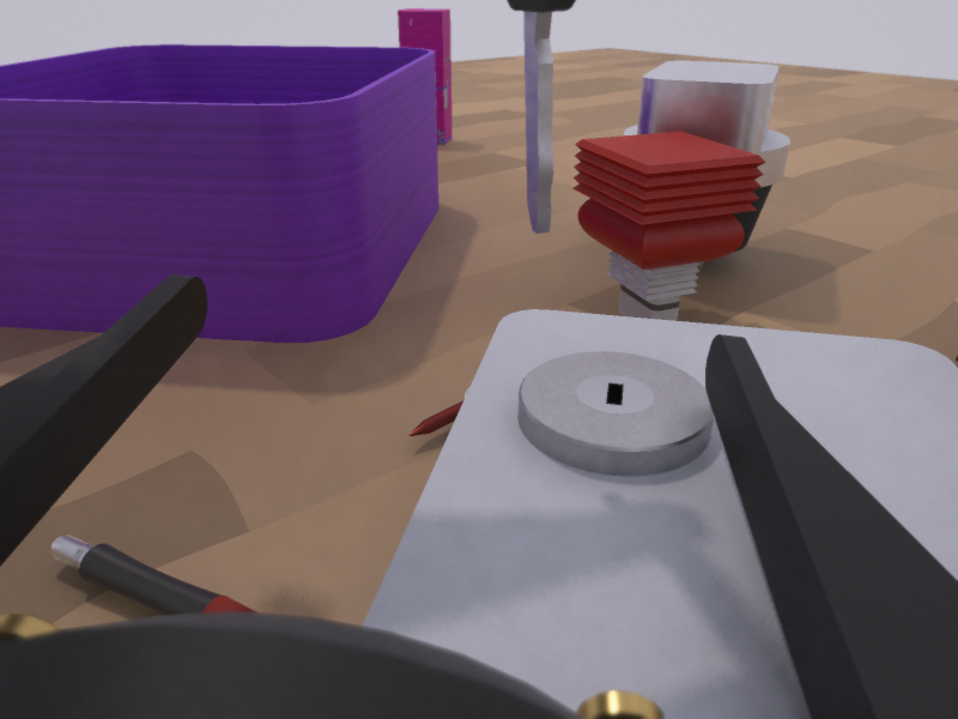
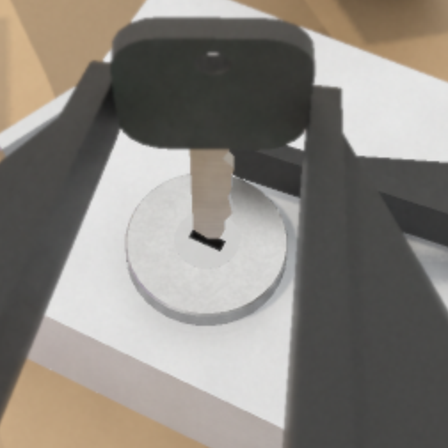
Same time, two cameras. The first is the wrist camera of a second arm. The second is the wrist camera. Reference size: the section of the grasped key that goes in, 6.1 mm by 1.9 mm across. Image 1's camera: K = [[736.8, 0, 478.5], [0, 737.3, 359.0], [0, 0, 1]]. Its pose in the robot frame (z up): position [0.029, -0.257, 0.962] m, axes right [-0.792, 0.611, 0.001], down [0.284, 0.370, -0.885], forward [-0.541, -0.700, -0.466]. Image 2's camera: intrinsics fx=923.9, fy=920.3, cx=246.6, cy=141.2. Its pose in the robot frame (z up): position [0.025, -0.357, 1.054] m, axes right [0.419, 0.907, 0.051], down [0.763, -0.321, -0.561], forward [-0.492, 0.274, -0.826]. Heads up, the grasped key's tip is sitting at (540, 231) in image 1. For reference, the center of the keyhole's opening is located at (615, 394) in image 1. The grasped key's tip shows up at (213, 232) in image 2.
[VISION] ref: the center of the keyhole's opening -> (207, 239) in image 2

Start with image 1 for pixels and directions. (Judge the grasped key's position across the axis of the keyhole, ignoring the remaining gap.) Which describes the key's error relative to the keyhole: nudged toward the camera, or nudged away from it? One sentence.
It's nudged toward the camera.
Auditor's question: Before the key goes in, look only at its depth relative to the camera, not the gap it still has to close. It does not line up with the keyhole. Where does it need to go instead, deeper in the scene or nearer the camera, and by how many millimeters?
Deeper in the scene, 5.8 mm
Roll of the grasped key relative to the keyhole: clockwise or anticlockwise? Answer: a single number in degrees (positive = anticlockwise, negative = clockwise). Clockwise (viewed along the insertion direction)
25
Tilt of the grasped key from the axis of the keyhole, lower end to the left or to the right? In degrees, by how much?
right, 3°
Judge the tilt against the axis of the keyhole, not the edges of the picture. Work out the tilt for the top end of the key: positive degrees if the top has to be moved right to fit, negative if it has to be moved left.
+3°
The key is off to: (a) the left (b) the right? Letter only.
a
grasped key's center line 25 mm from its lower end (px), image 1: (538, 27)
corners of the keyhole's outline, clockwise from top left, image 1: (608, 383), (623, 384), (621, 405), (606, 404)
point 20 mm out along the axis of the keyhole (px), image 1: (627, 274)
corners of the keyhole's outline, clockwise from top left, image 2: (193, 227), (226, 241), (220, 251), (188, 237)
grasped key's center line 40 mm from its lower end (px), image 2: (213, 79)
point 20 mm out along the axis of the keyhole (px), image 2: (208, 182)
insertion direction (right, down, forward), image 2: [-0.05, 0.56, 0.83]
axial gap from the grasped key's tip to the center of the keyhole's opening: 27.6 mm
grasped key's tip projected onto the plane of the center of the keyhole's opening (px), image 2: (210, 307)
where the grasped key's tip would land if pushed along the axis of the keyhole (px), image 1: (533, 407)
